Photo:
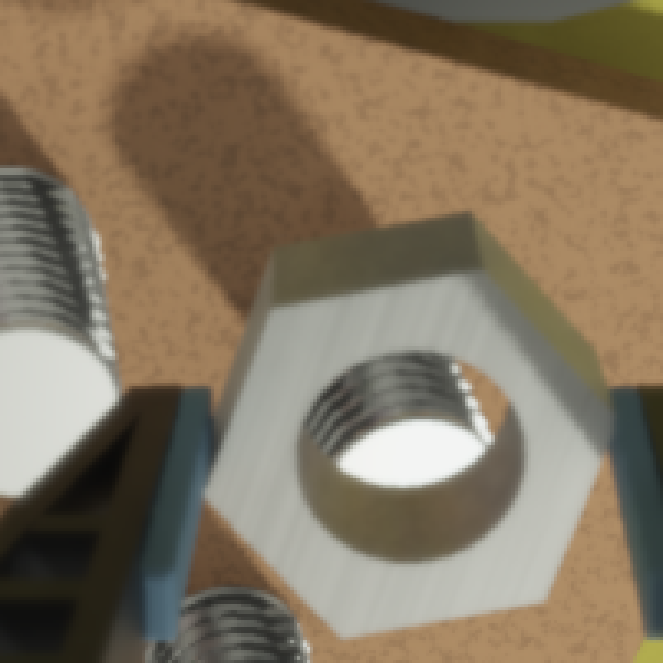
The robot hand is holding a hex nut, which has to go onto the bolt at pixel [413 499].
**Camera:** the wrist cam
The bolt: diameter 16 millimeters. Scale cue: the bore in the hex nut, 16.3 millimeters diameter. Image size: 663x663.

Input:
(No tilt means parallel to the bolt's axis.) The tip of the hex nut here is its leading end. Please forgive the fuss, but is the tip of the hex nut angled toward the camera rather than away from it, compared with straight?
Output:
No

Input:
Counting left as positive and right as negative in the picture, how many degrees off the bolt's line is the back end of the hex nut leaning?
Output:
6°

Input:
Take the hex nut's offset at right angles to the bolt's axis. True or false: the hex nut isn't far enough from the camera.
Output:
True

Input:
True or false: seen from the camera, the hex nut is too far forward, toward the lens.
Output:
True
